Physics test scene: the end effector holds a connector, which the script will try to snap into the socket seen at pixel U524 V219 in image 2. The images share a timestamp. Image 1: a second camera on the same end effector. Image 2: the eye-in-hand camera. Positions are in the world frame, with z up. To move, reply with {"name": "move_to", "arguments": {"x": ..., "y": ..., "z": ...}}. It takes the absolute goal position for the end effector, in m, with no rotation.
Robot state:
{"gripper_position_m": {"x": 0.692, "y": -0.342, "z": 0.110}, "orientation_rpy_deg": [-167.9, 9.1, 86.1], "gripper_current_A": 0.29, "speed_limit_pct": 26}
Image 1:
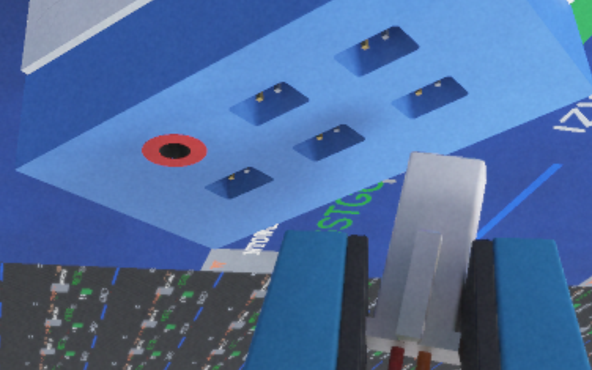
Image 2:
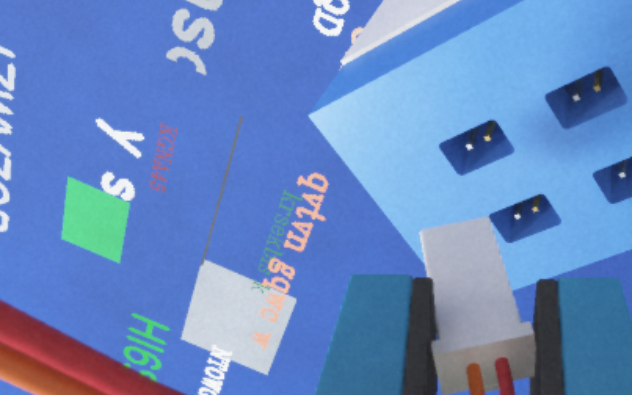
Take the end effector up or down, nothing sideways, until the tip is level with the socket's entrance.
{"name": "move_to", "arguments": {"x": 0.692, "y": -0.342, "z": 0.097}}
